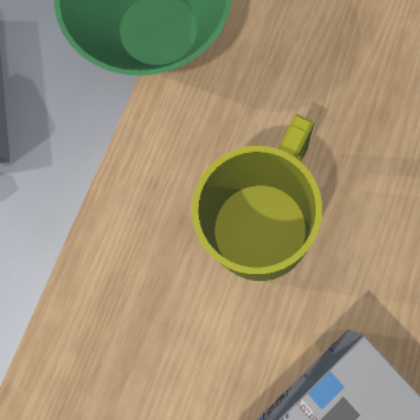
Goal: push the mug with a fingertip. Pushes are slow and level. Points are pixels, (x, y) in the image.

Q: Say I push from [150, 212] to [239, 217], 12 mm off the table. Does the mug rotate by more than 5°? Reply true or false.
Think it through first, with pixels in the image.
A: In the image, it goes mostly right.
The center of mass is at [263, 213]. Projected to the push's height, it's at [264, 219].
The push's line passes through the center of mass.
Pushing right, through the center of mass, slides it with almost no turn.
Answer: false
